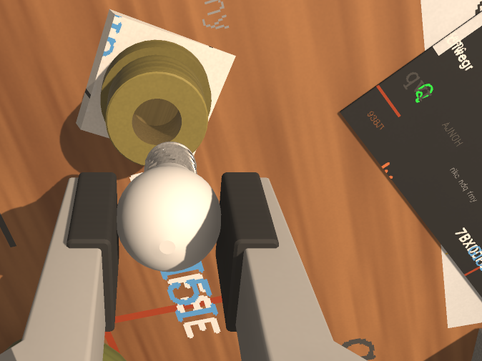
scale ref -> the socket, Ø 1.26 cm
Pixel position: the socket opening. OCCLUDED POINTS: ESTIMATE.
[156, 122]
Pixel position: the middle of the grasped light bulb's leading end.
[170, 164]
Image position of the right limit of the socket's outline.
[181, 120]
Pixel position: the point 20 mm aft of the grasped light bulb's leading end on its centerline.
[169, 206]
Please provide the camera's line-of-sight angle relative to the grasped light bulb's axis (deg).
25
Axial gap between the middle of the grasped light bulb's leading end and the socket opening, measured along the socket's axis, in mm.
17.9 mm
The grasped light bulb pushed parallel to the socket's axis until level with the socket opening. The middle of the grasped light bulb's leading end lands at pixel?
[168, 131]
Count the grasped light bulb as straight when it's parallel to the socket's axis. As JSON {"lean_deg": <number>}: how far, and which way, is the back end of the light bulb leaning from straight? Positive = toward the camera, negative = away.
{"lean_deg": 3}
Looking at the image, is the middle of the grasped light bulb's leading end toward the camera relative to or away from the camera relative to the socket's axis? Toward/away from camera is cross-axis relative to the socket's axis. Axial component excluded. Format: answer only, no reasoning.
away
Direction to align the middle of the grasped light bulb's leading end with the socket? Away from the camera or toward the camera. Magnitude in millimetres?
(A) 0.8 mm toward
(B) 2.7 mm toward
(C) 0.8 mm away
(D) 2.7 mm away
B
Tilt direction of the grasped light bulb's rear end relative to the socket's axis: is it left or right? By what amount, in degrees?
3 degrees left
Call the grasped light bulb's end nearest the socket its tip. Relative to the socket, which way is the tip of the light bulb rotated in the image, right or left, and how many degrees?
Right, 3 degrees
